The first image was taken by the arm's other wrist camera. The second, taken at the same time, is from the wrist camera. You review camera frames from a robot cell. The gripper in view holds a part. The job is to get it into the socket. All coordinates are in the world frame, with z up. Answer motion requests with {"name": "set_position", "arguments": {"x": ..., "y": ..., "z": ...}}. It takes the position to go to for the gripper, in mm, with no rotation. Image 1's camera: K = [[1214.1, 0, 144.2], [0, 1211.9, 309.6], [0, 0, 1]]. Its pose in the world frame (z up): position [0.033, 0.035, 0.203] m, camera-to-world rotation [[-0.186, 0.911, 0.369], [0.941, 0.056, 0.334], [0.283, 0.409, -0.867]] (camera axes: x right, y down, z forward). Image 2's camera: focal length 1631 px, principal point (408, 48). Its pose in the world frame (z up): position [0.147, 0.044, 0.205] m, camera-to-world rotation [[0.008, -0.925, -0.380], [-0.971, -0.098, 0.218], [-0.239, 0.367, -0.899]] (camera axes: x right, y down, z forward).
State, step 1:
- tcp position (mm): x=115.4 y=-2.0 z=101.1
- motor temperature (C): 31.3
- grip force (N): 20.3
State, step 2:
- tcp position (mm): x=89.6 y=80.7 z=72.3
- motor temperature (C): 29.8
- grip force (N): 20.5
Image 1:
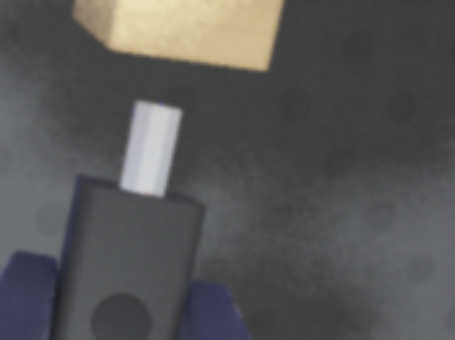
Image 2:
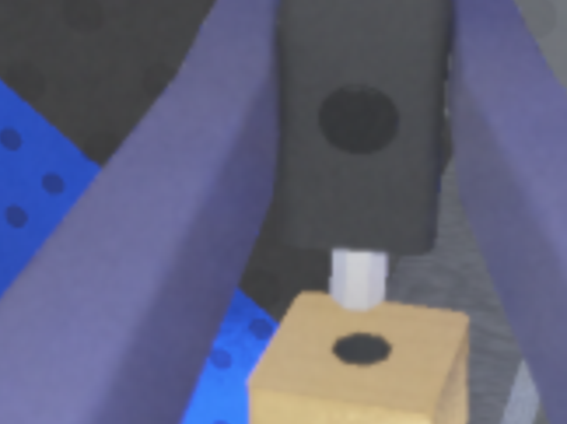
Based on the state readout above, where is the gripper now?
x=89.6 y=80.7 z=72.3

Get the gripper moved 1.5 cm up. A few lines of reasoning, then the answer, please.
Now at x=89.6 y=80.7 z=72.3
Move by x=0.0 y=0.0 z=15.0
x: 89.6 + 0.0 = 89.6
y: 80.7 + 0.0 = 80.7
z: 72.3 + 15.0 = 87.3
Answer: {"name": "set_position", "arguments": {"x": 89.6, "y": 80.7, "z": 87.3}}

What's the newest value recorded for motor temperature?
29.8 C

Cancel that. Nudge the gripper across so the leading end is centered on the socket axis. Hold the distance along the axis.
{"name": "set_position", "arguments": {"x": 89.6, "y": 80.7, "z": 71.1}}

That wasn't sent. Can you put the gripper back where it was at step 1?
{"name": "set_position", "arguments": {"x": 115.4, "y": -2.0, "z": 101.1}}
